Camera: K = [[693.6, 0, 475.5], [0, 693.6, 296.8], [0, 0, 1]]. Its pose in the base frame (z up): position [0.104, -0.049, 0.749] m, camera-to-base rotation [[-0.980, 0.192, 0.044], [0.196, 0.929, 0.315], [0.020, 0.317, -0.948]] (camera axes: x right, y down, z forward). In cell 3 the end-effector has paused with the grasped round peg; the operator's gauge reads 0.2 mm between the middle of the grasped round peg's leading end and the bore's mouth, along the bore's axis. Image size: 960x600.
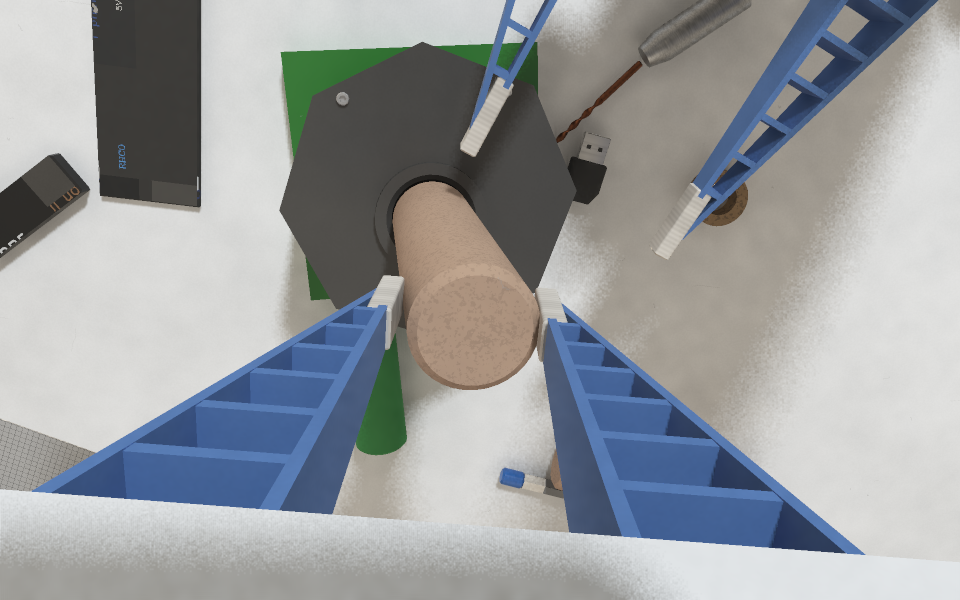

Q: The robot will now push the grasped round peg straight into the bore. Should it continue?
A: Yes. It's lined up and straight, so slide it straight in.
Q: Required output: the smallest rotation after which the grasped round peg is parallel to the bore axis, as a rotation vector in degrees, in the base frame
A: [0, 0, 0]
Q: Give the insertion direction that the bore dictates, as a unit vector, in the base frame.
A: [0.12, -0.02, -0.99]
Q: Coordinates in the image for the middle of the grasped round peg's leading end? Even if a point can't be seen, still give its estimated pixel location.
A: (431, 219)
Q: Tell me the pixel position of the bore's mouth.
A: (431, 219)
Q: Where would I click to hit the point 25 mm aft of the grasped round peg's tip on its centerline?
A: (438, 235)
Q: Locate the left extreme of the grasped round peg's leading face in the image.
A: (398, 220)
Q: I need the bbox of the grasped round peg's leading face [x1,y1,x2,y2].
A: [398, 186, 465, 252]
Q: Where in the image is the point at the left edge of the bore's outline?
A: (392, 221)
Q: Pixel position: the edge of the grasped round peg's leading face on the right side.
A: (465, 219)
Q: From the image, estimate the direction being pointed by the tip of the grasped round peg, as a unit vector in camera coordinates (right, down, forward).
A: [-0.14, -0.31, 0.94]
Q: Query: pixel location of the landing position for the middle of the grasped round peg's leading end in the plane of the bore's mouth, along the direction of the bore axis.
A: (431, 219)
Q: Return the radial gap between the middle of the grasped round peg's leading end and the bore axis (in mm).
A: 0.0
